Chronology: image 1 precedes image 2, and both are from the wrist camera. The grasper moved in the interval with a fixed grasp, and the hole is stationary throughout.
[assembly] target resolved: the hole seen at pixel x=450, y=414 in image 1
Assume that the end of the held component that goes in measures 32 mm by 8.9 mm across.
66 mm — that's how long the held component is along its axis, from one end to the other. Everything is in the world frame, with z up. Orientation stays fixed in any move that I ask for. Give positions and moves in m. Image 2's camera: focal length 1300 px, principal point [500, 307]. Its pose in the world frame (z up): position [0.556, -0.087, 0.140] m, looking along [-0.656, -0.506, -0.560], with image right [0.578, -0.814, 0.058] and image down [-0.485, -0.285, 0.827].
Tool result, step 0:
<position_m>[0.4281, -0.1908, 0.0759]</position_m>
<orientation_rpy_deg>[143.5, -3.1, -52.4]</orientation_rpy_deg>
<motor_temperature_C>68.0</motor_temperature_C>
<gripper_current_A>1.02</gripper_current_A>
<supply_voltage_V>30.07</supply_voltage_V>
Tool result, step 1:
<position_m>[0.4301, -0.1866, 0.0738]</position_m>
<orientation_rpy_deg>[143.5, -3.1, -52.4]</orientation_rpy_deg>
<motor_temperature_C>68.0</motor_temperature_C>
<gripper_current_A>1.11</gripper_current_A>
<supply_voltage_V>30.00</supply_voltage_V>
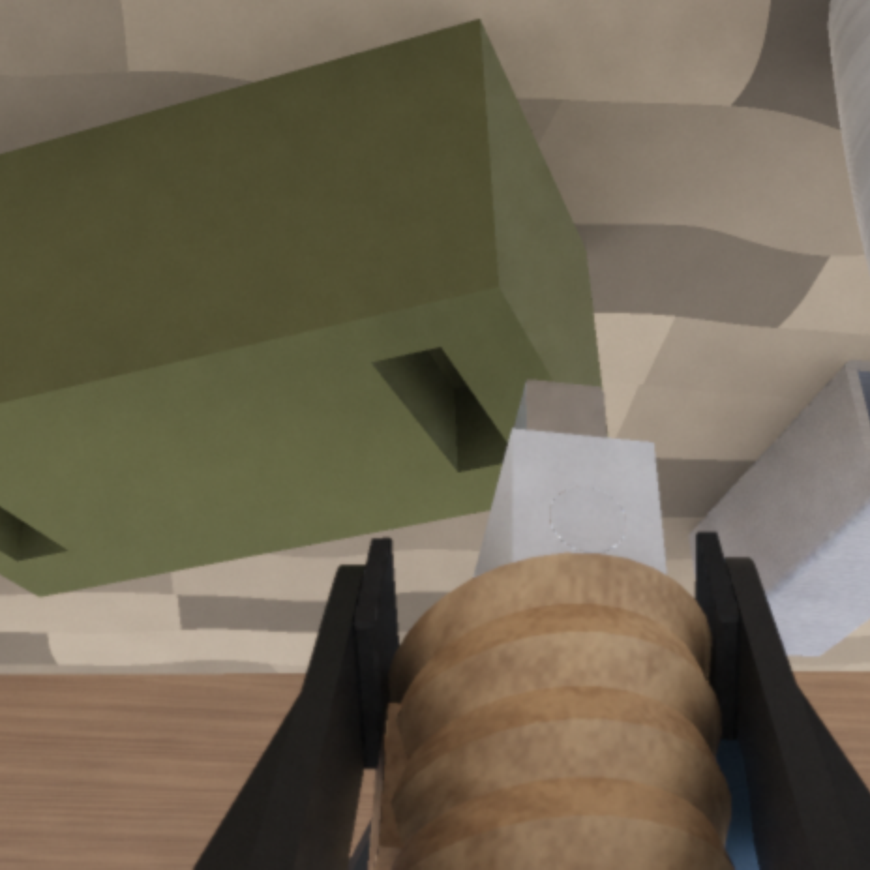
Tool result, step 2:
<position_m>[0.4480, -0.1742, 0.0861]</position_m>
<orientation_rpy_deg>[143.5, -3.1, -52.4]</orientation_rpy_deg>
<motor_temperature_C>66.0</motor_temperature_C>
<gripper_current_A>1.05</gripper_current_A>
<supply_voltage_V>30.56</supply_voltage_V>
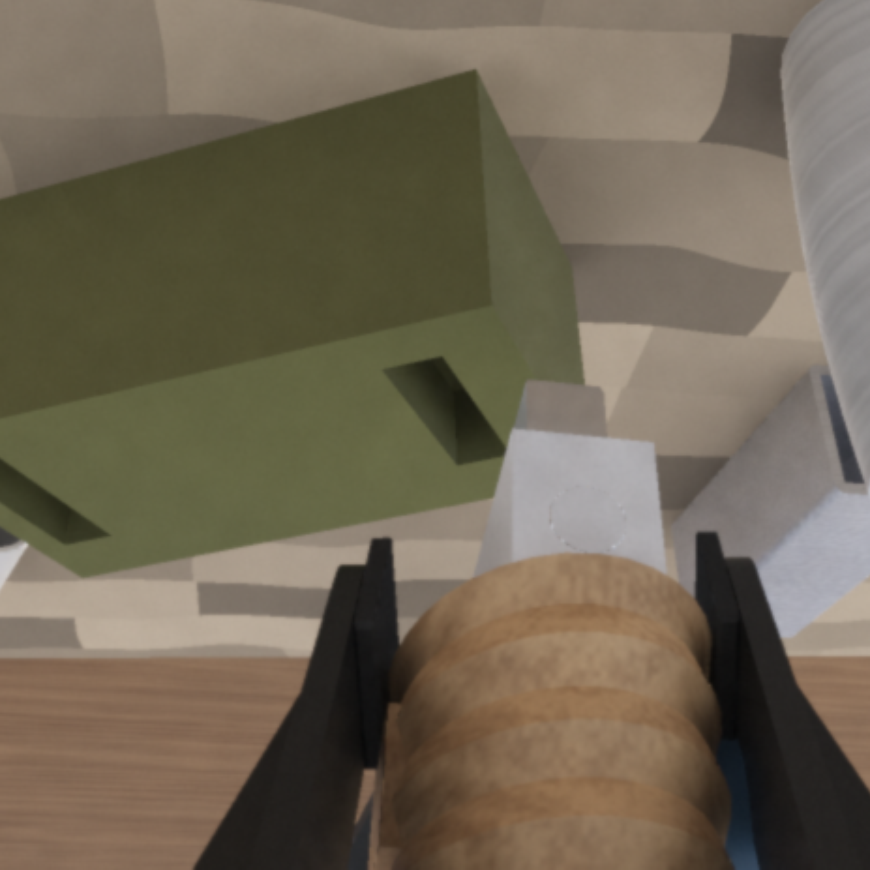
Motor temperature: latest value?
66.0 C
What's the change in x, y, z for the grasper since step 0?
[0.0199, 0.0166, 0.0102]
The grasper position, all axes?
[0.4480, -0.1742, 0.0861]
